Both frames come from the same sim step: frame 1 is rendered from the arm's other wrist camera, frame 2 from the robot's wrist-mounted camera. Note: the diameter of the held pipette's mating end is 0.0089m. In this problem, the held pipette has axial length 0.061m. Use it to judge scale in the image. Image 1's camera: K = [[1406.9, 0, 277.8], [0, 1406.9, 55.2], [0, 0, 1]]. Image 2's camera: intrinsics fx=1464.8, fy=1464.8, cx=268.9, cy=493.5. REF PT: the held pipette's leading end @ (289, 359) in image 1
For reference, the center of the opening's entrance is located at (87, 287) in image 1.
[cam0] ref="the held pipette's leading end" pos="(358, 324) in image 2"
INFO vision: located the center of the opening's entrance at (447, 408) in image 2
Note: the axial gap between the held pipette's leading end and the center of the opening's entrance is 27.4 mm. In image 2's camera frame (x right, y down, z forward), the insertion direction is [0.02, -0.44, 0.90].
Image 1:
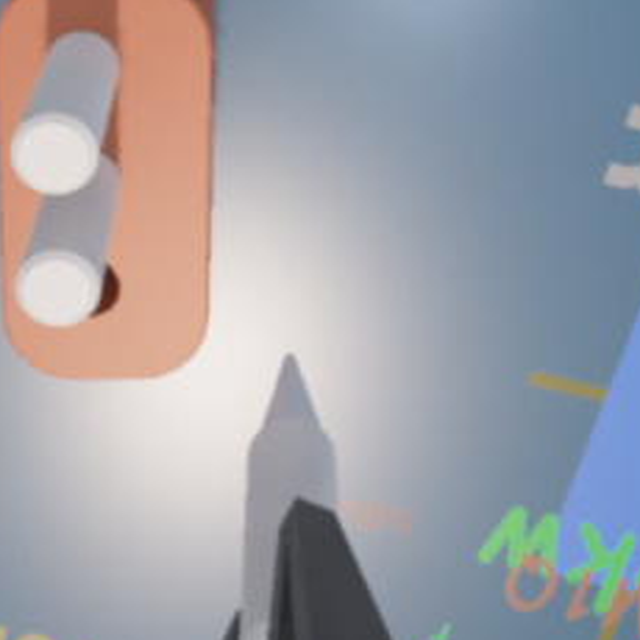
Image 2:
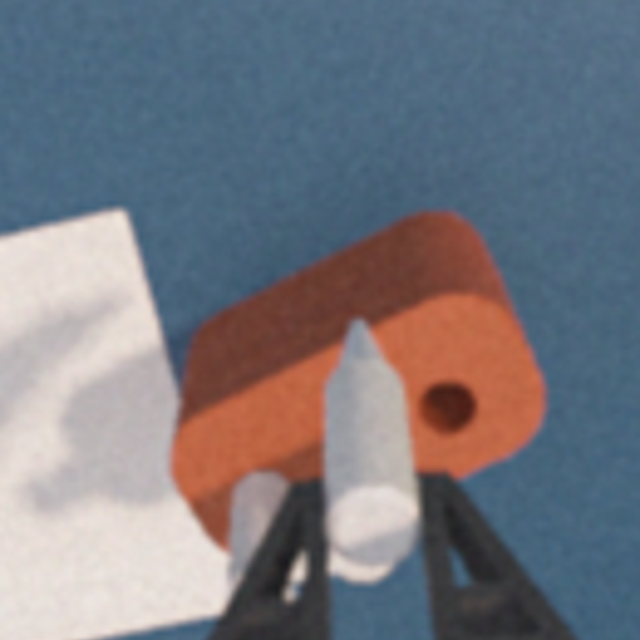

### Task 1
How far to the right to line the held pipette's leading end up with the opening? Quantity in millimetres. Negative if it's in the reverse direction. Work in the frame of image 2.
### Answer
11.5
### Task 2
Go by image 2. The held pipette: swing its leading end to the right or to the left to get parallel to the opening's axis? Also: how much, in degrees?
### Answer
1 degree left
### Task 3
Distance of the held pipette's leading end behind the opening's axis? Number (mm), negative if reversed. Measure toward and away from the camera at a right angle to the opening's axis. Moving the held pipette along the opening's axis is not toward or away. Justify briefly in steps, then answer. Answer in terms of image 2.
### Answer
Image 2: leading end at (358, 324), opening at (447, 408)
Image 1: leading end at (289, 359), opening at (87, 287)
Let g be the gap along the axis, d the offset away from image 2's camera, and s the offset to the right in image 2
s ≈ -11.5 mm
In image 2 it looks -15.0 mm out along the axis: 0.4 g + 0.92 d + 0.05 s = -15.0
In image 1 it looks 4.3 mm out along the axis: 0.45 g - 0.07 d + 0.89 s = 4.3
Solving: g = 28.0 mm, d = -27.8 mm
Answer: -27.8
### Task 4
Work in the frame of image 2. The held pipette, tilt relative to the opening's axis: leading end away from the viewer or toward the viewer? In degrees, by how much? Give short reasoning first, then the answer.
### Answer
Leading end at (358, 324)
50 mm back along its center line: (370, 486)
If it were straight, that would be at (374, 469)
The difference has a component of 16.0 px away from the viewer
At about 7.7 px/mm, that's 16.0 / 7.7 = 2.1 mm
Its tail end leans asin(2.1 / 50) = 2° that way, so its leading end points toward the viewer
Answer: 2 degrees toward
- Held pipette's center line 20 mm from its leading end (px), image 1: (291, 437)
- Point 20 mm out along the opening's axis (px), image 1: (73, 352)
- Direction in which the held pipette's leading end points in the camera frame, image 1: [0.00, -0.27, 0.96]
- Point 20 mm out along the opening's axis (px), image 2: (459, 456)
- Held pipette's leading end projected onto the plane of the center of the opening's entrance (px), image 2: (352, 268)
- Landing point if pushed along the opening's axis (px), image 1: (282, 269)
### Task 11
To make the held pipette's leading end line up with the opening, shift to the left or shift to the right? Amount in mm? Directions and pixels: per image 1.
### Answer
29.6 mm left
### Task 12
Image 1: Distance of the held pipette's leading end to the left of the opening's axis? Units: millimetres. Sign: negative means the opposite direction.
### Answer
-29.6
